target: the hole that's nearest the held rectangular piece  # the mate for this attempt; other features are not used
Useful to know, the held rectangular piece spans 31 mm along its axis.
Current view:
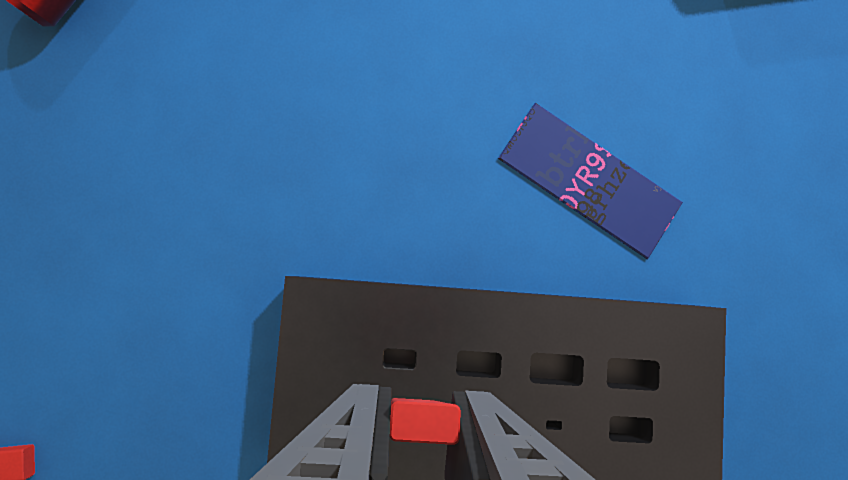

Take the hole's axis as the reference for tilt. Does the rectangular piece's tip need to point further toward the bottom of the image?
No
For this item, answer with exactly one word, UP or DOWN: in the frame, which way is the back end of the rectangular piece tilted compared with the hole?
UP
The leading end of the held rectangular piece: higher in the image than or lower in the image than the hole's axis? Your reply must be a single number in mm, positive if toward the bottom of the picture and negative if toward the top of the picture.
2.2
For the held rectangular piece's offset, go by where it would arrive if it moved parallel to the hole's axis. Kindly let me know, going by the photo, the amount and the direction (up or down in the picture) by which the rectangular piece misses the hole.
Down, 2.2 mm
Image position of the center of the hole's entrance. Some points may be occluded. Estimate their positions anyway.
[399, 359]
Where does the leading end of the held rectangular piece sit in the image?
[413, 412]
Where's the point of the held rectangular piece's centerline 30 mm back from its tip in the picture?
[424, 422]
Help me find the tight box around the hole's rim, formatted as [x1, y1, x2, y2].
[382, 348, 416, 369]
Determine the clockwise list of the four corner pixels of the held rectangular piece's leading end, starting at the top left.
[390, 397], [437, 400], [435, 427], [388, 424]
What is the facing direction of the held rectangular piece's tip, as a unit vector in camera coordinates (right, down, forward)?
[-0.07, 0.30, 0.95]
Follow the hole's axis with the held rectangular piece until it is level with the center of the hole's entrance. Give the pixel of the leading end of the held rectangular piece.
[406, 367]
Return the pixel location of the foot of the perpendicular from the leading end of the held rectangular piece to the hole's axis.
[402, 400]
